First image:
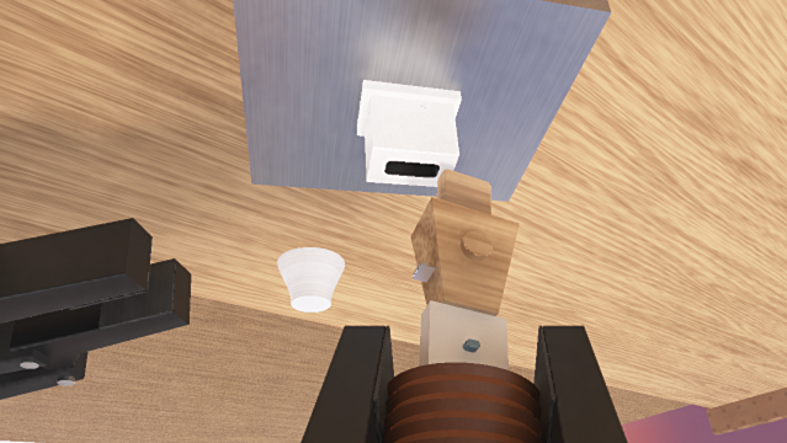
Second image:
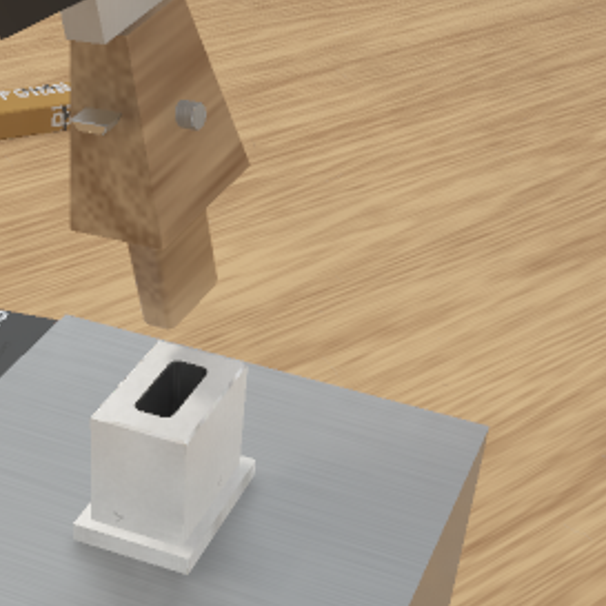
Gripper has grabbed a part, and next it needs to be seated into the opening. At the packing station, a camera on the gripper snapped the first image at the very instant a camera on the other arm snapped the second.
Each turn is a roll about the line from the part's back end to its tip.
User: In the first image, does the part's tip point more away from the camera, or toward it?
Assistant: Away
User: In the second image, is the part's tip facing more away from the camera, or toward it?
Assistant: Away
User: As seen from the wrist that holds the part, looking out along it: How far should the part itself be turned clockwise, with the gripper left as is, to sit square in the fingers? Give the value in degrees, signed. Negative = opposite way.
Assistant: -23
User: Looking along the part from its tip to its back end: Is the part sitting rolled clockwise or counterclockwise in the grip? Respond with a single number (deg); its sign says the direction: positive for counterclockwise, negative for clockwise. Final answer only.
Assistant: 23
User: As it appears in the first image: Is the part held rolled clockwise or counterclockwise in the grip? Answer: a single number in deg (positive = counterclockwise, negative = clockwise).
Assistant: -23
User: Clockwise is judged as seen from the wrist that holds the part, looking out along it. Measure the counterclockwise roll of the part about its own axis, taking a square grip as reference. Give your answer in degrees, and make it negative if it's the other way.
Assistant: -23
